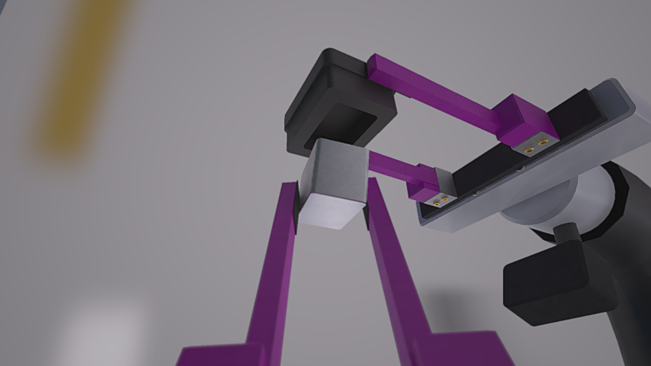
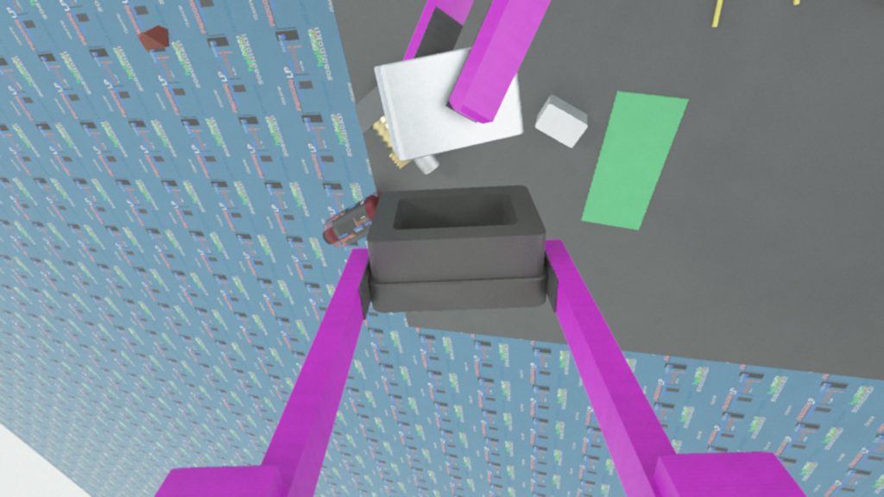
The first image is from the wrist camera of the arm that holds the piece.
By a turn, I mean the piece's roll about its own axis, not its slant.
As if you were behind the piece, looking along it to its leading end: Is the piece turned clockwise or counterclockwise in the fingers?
clockwise
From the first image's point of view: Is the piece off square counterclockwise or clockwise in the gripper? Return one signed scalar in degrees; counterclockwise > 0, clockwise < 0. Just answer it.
-17
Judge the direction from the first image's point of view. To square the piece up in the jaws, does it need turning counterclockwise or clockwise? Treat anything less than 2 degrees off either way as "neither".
counterclockwise
